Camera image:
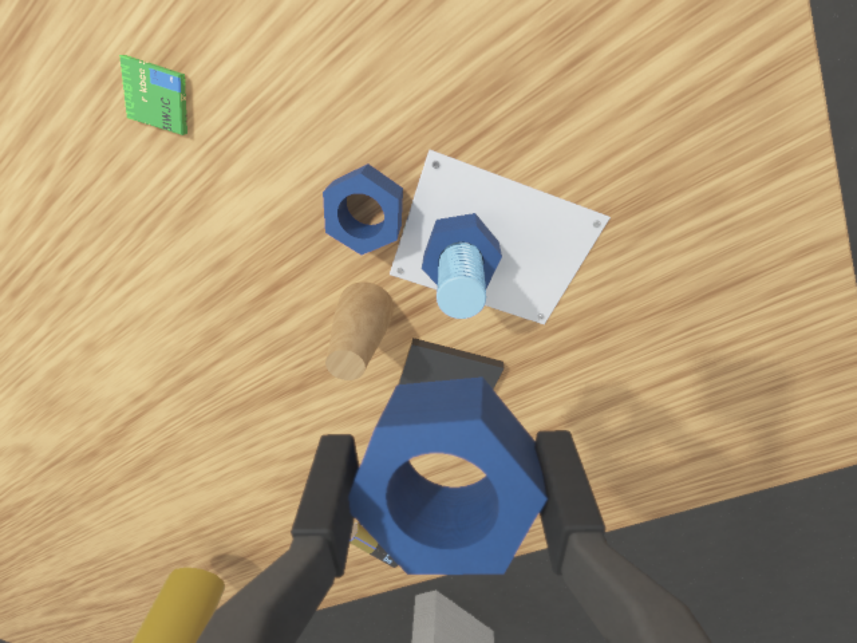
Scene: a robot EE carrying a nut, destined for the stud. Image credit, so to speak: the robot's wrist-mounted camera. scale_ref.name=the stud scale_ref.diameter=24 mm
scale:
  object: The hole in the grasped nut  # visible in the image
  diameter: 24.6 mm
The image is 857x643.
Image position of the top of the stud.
x=461, y=299

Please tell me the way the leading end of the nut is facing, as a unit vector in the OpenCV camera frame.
[0.14, -0.26, 0.96]

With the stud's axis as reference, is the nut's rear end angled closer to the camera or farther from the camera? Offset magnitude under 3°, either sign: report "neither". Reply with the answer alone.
Closer

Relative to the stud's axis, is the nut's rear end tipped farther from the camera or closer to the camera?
Closer

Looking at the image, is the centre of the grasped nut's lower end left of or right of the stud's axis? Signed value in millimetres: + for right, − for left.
-3.4

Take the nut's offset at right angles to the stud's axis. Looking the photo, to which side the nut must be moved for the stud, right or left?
Right

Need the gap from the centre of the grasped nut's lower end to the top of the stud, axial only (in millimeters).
90.1 mm

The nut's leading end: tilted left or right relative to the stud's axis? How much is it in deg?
Right, 5°

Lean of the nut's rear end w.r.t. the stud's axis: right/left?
Left

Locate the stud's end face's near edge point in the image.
x=461, y=278

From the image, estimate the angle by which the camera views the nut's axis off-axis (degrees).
35°

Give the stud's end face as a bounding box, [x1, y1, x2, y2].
[438, 278, 484, 318]

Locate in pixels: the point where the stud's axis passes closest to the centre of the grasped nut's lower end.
x=463, y=470

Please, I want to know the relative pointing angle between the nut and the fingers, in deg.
17°

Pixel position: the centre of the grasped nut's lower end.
x=450, y=447

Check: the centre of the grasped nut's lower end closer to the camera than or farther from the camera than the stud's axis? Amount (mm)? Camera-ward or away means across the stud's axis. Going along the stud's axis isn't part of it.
Closer, 9.8 mm
